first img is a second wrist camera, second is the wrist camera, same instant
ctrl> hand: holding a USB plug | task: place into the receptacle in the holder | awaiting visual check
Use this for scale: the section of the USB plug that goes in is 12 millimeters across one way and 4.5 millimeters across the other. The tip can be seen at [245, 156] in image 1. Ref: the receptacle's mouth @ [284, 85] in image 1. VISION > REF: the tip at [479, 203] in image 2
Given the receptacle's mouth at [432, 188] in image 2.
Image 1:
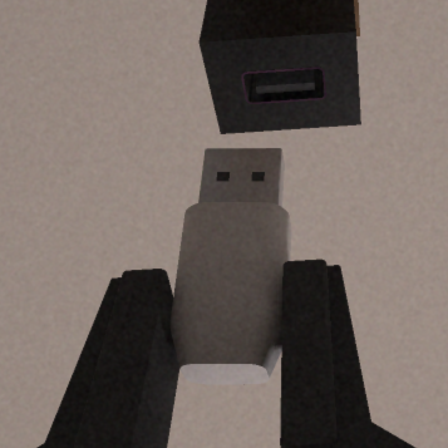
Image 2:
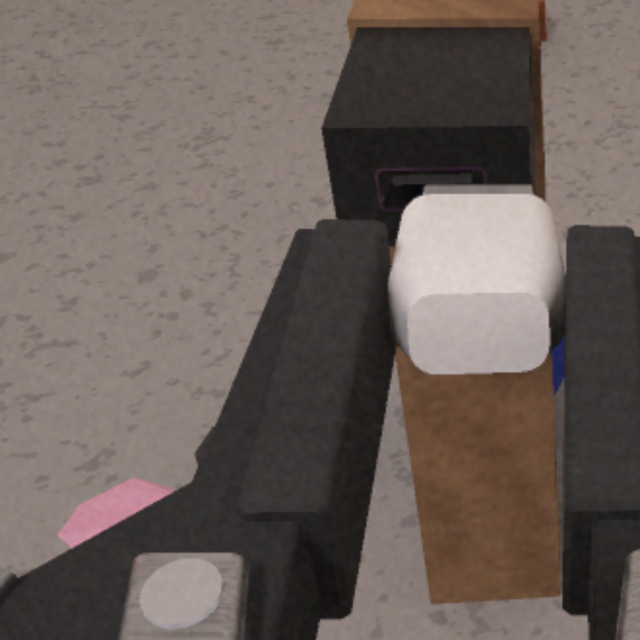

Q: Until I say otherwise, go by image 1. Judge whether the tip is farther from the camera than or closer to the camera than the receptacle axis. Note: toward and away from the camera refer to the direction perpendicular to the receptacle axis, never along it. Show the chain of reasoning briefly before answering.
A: Image 1: tip at [245, 156], receptacle at [284, 85]
Image 2: tip at [479, 203], receptacle at [432, 188]
Let g be the gap along the axis, d the offset away from image 1's camera, and s the offset to the right in image 1
s ≈ -5.4 mm
In image 1 it looks 11.0 mm out along the axis: 0.53 g + 0.85 d + 0.04 s = 11.0
In image 2 it looks 0.8 mm out along the axis: 0.5 g - 0.87 d + 0.01 s = 0.8
Solving: g = 11.8 mm, d = 5.8 mm
=> farther

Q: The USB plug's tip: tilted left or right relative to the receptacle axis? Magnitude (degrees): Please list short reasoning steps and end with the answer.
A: Tip at [245, 156]
30 mm back along its center line: [229, 327]
If it were straight, that would be at [232, 299]
The difference has a component of 1.8 px left
At about 7.56 px/mm, that's 1.8 / 7.56 = 0.2 mm
Its tail end leans asin(0.2 / 30) = 0° that way
=> 0°

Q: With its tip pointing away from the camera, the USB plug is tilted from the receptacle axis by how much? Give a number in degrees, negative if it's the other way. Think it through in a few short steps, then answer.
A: If it were straight, the USB plug would be seen about 37° from end-on
It's seen about 51° from end-on
Its tail end leans 51 - 37 = 14° farther from the camera, so its tip points closer to the camera
=> -14

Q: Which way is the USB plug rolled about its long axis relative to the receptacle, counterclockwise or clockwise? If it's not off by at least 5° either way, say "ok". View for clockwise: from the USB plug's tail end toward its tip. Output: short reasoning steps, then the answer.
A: Across its tip, its midline runs from [207, 156] to [283, 156]
Matched to the receptacle, that would run from [207, 157] to [283, 155]
So it's rolled about 2° clockwise
=> ok

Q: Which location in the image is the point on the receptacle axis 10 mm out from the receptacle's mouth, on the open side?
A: [283, 121]

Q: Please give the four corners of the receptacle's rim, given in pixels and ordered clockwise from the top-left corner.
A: [242, 73], [322, 68], [324, 97], [248, 102]

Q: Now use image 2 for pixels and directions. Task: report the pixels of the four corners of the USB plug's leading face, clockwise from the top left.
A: [423, 184], [532, 184], [532, 222], [425, 223]

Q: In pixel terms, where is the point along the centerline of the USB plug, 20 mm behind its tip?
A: [479, 263]

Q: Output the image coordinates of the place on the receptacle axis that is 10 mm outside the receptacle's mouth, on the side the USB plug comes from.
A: [426, 230]

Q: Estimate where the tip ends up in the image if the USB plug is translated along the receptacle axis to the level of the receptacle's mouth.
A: [483, 154]

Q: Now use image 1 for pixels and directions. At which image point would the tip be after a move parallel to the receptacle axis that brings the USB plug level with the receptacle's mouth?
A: [249, 112]
